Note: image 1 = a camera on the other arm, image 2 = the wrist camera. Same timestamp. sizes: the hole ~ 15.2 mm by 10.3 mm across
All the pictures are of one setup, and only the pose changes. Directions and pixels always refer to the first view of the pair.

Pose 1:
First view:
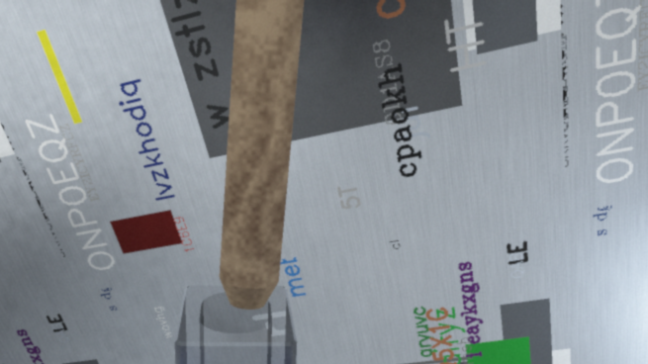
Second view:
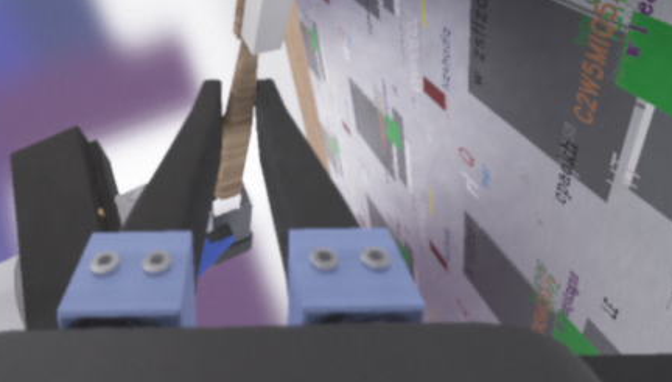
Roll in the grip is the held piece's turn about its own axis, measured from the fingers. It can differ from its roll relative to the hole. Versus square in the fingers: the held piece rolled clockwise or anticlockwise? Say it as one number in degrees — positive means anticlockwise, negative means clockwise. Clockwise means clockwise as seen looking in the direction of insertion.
21
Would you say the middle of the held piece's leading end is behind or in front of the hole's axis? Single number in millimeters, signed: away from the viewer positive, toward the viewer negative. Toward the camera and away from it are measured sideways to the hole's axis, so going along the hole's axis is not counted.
-1.0
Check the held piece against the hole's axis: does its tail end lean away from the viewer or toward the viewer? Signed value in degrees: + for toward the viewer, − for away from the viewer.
-2

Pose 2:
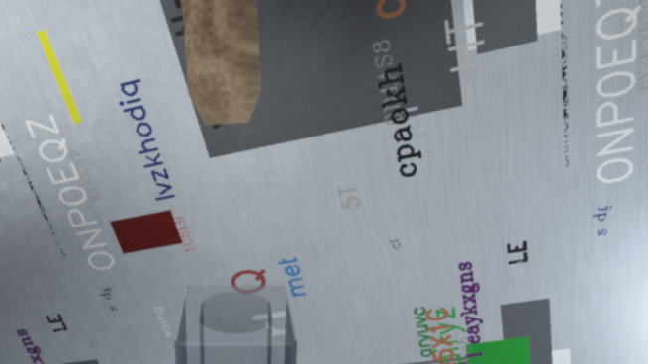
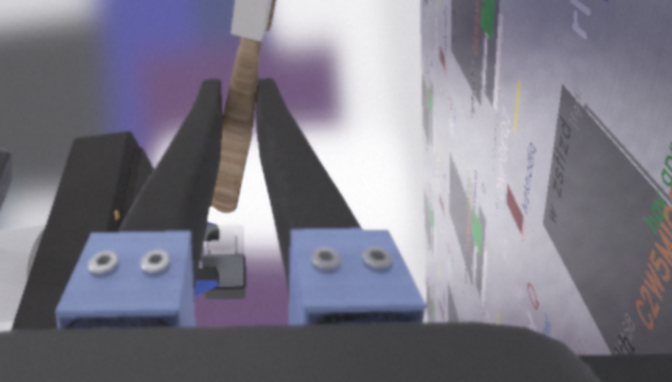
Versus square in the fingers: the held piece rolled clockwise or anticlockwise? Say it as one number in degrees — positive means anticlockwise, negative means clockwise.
-16
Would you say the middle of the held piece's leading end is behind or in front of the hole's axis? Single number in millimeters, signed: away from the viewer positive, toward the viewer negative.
1.6
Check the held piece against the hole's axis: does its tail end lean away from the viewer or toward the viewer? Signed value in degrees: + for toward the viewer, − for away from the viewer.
-7
